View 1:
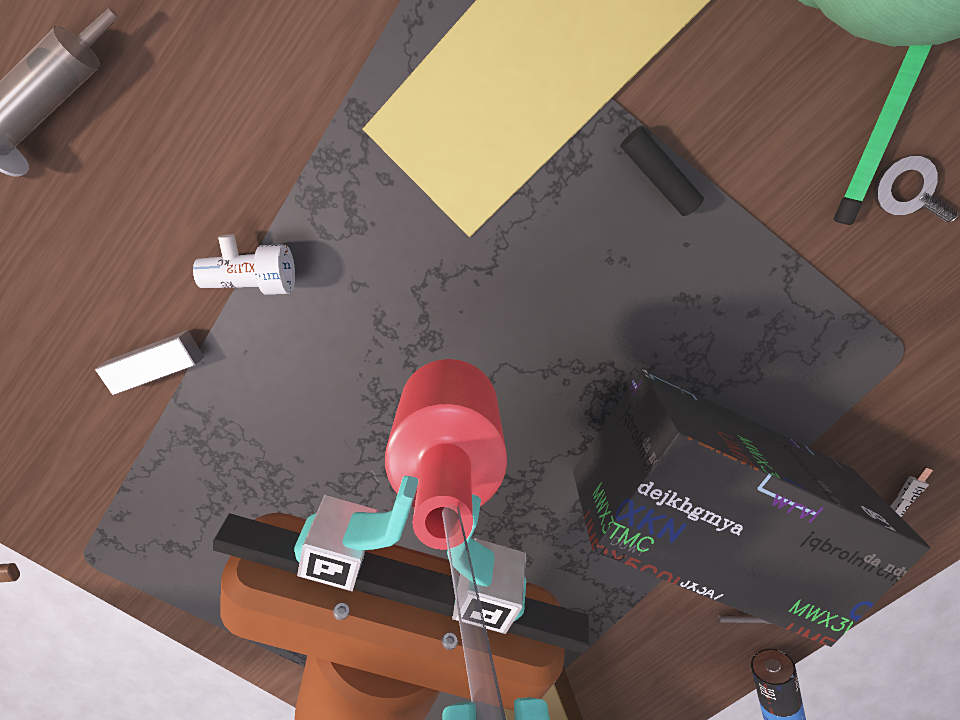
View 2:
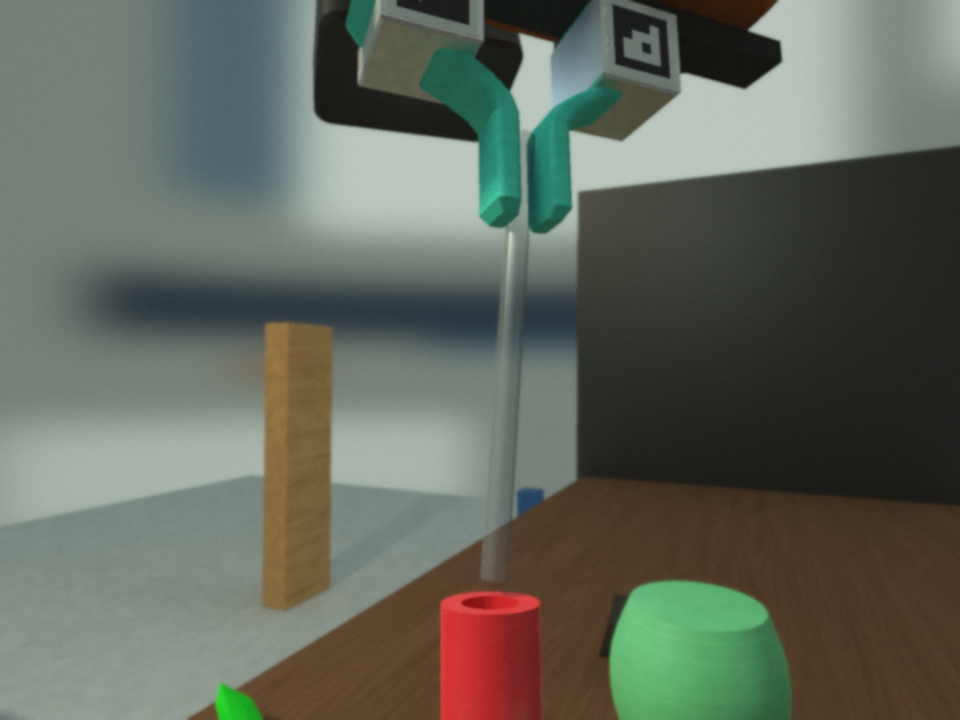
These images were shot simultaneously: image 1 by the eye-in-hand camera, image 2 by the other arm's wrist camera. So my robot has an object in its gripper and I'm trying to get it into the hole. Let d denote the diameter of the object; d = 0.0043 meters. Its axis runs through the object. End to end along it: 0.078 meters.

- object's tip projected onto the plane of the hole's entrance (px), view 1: x=451, y=507
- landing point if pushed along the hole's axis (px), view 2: x=494, y=595
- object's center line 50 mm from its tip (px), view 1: x=479, y=664
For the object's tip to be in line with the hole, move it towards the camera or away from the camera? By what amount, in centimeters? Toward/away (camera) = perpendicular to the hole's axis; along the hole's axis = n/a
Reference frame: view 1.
away, 0.41 cm
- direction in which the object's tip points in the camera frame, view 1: [-0.13, -0.23, 0.96]
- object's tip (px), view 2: x=494, y=579
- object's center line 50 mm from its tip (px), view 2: x=514, y=277
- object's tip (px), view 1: x=451, y=512
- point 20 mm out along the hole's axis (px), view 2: x=488, y=464
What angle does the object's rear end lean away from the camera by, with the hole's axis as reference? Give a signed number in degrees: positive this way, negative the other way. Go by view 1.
-3
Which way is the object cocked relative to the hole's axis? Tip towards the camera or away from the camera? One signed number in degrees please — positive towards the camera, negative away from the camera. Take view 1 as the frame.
-3
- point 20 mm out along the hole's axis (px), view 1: x=440, y=573
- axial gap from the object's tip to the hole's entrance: 0.23 cm
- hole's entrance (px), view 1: x=442, y=522
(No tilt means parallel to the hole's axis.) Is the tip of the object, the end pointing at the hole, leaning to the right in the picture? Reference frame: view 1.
No
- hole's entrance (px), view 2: x=490, y=602
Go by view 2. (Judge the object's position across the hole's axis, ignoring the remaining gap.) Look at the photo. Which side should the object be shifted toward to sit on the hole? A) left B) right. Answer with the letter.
A
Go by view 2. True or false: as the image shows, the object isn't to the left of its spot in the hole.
True
